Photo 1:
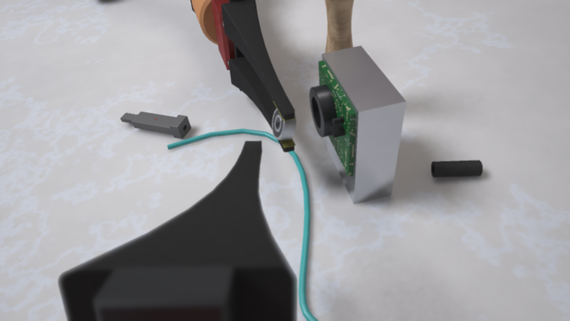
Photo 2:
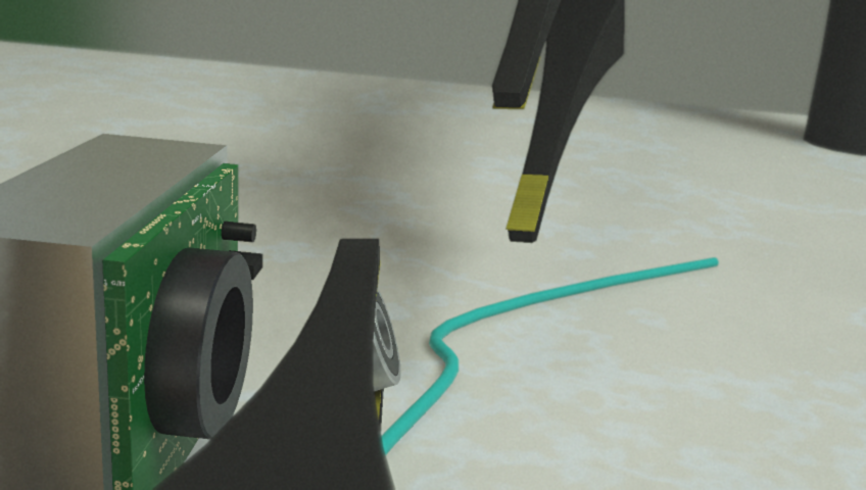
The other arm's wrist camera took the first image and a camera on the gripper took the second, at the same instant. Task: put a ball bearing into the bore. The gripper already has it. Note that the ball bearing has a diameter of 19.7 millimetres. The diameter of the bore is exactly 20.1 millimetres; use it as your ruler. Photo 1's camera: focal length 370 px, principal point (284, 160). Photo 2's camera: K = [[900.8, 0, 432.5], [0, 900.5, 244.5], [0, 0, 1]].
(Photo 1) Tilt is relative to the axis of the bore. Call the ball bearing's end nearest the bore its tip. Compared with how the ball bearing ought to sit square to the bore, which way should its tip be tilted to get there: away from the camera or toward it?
Toward it
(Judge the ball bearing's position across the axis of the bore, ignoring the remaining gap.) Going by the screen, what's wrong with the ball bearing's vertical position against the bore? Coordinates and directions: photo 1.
It's low
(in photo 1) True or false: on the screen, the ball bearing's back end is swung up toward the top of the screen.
True
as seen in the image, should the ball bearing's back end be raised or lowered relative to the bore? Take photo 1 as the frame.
it should be lowered.
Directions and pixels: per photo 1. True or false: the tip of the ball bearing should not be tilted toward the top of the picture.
False
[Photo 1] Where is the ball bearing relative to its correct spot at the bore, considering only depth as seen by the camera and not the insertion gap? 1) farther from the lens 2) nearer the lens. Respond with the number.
2
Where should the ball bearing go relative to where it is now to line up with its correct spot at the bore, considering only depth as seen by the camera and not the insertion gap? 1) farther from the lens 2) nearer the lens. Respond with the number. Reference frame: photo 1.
1
